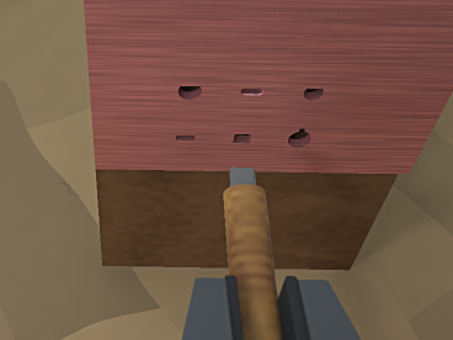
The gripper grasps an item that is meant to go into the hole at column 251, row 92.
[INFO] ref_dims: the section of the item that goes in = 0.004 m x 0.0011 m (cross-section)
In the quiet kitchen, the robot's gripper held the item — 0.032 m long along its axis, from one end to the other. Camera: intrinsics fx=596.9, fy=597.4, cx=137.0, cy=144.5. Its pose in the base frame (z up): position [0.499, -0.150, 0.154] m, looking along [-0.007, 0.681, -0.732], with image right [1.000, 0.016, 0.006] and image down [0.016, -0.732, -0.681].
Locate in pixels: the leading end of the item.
(241, 169)
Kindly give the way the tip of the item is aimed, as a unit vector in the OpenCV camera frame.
[0.02, -0.82, 0.58]
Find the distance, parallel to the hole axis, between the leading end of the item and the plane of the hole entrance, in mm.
28 mm
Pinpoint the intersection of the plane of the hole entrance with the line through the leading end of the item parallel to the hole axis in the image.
(226, 57)
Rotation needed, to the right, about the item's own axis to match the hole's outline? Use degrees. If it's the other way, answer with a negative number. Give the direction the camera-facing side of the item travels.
0
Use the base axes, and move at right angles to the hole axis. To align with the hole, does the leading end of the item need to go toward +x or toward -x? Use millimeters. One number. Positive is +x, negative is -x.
6
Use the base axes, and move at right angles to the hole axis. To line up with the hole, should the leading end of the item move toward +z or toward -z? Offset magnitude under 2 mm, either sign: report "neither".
-z
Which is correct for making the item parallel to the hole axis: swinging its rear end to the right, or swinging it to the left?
Right
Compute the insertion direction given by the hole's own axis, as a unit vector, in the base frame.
[0.00, 1.00, 0.00]
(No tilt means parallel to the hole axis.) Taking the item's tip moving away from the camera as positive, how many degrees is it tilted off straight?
-7°
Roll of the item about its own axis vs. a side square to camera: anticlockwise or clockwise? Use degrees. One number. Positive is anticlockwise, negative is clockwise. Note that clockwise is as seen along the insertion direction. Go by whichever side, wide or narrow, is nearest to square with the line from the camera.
-11
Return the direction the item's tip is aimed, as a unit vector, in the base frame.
[0.00, 0.99, 0.14]
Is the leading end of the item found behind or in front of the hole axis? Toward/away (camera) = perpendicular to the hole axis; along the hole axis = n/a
In front
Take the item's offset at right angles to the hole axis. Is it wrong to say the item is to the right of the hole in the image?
Yes
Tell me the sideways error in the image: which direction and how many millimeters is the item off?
Left, 4 mm
